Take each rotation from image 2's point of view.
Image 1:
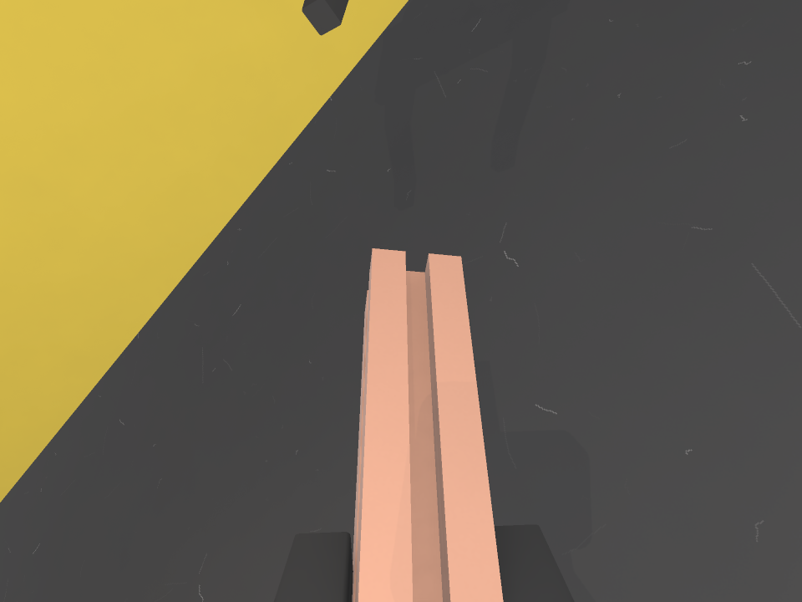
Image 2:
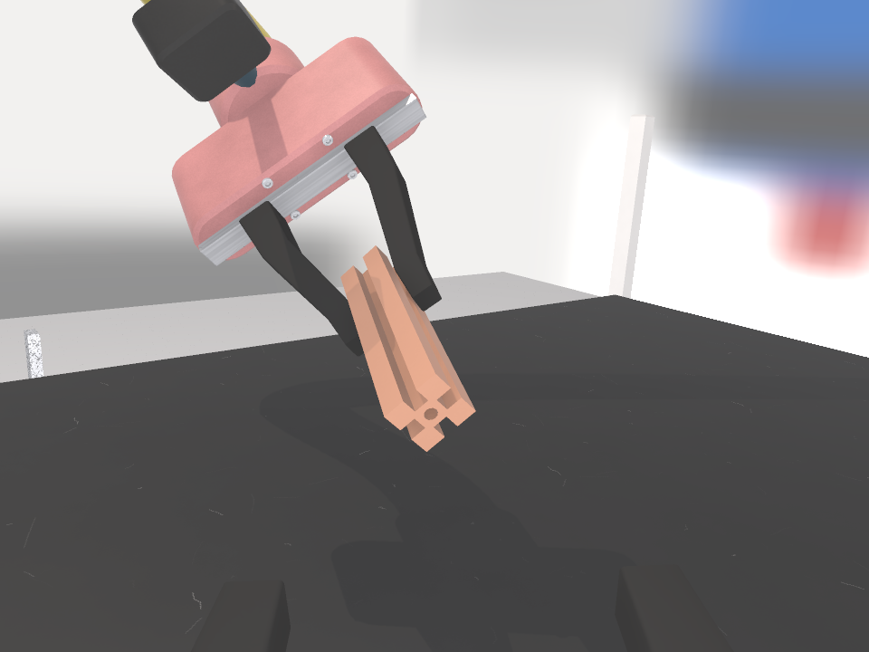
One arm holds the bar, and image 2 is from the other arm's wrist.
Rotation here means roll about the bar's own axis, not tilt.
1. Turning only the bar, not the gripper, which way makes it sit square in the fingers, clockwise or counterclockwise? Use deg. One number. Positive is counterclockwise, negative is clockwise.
-8
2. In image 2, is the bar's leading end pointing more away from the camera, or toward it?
toward
